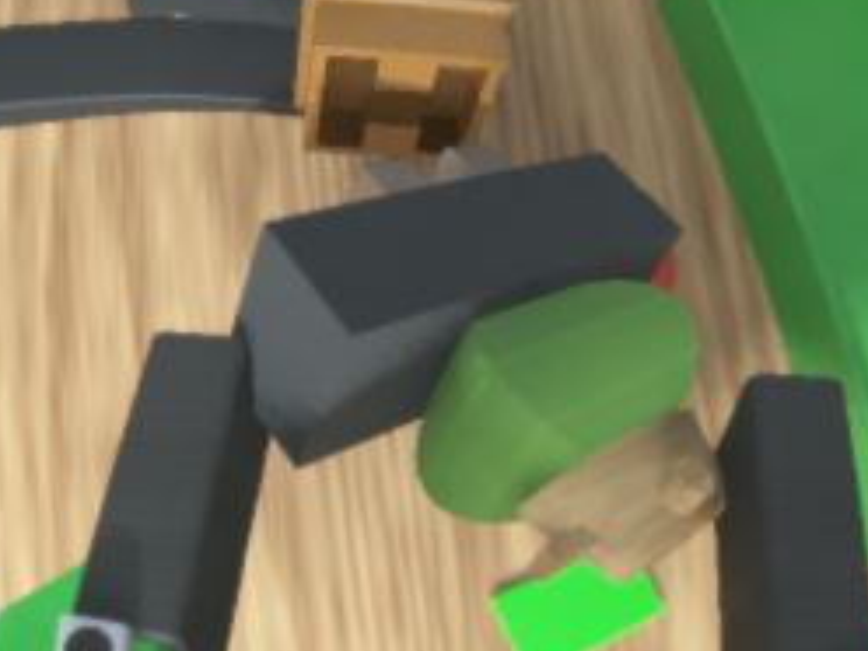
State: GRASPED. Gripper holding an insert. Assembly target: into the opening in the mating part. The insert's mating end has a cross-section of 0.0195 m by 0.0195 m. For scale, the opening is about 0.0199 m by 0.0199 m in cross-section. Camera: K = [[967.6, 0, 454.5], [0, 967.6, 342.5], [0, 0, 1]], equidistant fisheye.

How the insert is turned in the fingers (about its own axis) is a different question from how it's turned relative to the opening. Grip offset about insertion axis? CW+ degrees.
+26°
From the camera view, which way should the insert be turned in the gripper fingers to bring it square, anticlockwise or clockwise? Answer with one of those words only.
anticlockwise
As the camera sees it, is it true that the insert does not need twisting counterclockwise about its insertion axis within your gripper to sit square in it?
No
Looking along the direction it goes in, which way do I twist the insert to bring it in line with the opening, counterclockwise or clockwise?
Twist it 17° counterclockwise.
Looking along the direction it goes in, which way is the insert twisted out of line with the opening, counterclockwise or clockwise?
It's twisted 17° clockwise out of line.
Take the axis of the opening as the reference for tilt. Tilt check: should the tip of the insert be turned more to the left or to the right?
right
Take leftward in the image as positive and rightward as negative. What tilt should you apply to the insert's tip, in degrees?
-34°
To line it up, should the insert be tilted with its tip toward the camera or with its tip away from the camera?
Tilt it 8° with its tip toward the camera.
